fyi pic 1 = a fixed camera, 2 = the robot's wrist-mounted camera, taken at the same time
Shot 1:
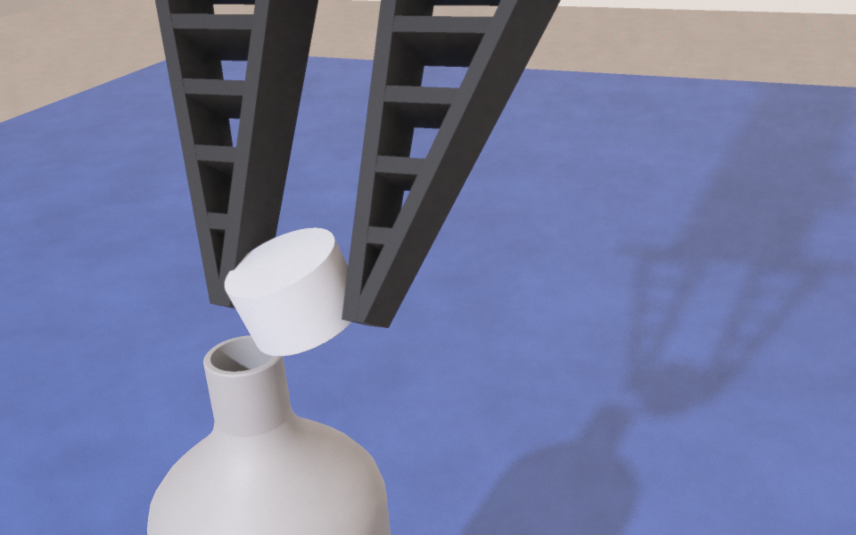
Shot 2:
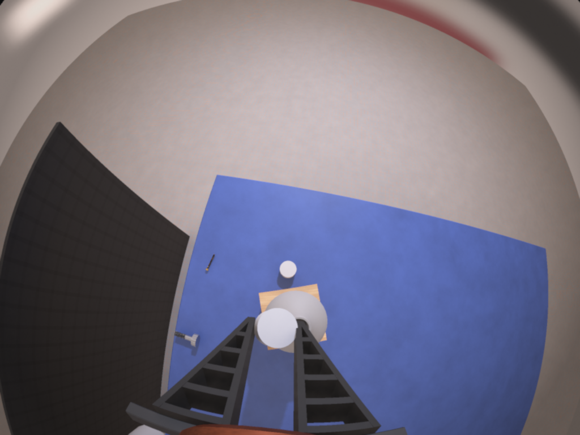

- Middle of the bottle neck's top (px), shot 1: (242, 354)
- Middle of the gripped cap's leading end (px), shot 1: (309, 319)
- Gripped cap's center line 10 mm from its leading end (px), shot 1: (288, 279)
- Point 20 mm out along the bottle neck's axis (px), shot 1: (228, 269)
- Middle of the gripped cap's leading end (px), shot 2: (272, 328)
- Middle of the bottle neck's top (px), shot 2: (298, 328)
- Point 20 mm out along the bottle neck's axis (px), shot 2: (301, 333)
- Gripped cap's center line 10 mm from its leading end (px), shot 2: (276, 328)
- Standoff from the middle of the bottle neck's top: 10.8 mm
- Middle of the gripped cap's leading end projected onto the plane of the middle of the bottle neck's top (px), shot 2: (272, 326)
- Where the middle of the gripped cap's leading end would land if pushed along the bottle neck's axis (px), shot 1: (315, 365)
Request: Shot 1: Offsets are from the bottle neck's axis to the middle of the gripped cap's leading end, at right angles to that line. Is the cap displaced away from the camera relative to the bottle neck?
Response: No
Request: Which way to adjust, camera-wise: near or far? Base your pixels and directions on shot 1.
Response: Far.
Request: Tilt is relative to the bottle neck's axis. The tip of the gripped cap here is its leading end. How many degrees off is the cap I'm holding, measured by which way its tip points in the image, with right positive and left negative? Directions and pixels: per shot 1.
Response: 18°
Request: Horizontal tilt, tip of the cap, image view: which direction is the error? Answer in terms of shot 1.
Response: Right
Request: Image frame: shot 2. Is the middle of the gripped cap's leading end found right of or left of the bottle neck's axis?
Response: Left
